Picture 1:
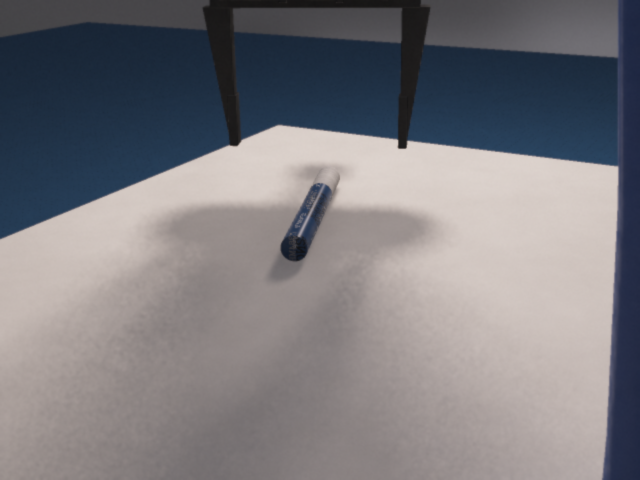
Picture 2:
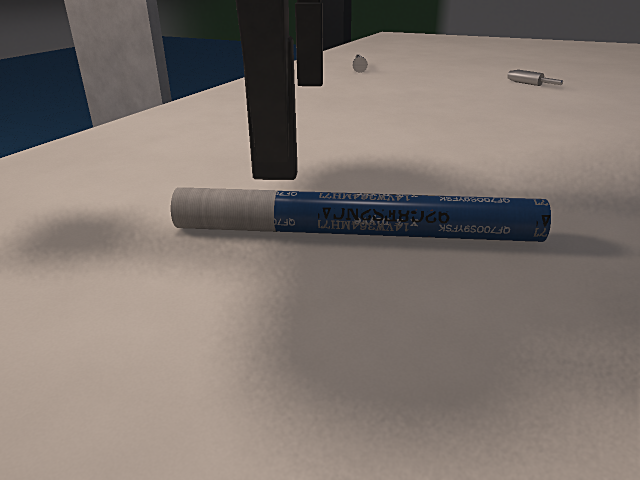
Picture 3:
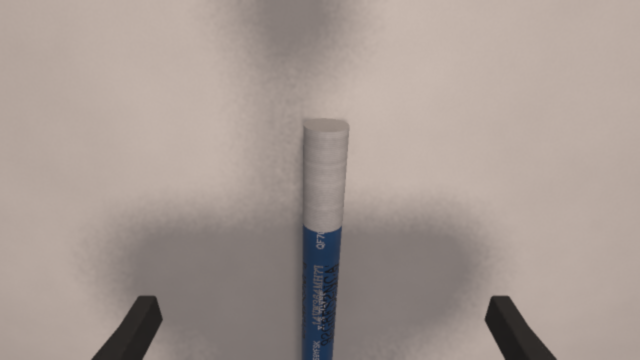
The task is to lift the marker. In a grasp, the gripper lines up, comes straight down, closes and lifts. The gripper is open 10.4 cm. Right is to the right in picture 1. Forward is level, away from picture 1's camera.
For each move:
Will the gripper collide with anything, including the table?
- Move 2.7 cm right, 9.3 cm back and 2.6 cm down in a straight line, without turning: No
